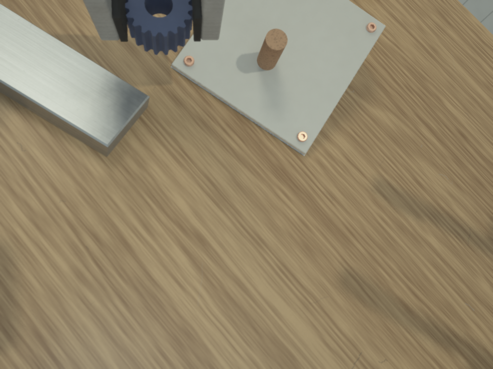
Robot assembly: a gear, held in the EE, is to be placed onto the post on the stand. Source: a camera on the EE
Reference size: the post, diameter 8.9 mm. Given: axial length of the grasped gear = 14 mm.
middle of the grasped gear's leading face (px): (160, 25)
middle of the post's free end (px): (276, 39)
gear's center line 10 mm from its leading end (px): (159, 11)
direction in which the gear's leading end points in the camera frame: [-0.16, 0.13, 0.98]
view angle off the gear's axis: 28°
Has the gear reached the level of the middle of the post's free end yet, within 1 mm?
no
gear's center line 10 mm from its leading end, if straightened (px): (158, 11)
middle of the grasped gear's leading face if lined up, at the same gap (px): (279, 33)
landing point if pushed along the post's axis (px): (161, 31)
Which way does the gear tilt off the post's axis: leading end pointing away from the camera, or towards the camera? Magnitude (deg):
towards, 2°
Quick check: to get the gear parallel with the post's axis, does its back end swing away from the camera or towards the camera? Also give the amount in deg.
towards, 2°
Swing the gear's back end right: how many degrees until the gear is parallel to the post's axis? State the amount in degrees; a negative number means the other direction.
-1
